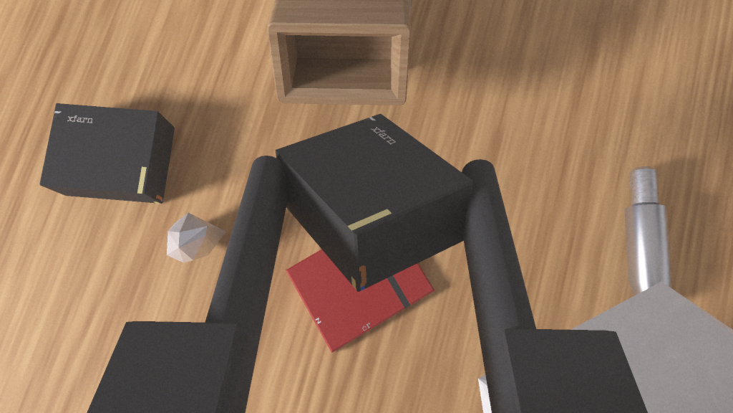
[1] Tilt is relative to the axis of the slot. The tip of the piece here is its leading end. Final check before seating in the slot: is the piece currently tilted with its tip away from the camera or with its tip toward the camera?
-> It is tilted with its tip 15° away from the camera.

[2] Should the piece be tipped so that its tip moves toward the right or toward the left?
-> Its tip should move toward the right.
